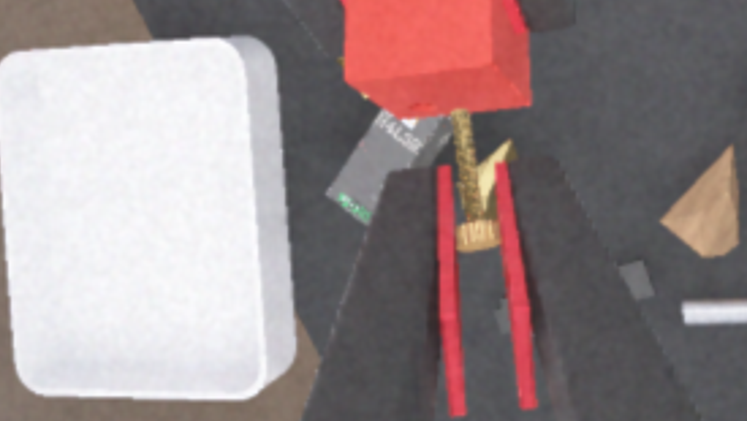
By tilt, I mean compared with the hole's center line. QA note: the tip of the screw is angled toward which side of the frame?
Left
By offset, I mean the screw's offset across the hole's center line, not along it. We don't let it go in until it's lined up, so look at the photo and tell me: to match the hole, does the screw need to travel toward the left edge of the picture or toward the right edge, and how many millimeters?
Toward the left edge, 6.0 mm
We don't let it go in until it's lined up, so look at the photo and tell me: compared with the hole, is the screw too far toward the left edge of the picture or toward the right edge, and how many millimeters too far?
Toward the right edge, 6.0 mm
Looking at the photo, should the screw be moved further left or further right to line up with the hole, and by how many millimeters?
Further left, 6.0 mm
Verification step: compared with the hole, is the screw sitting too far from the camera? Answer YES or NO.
NO
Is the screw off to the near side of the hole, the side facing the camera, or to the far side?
near
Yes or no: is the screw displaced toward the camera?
Yes
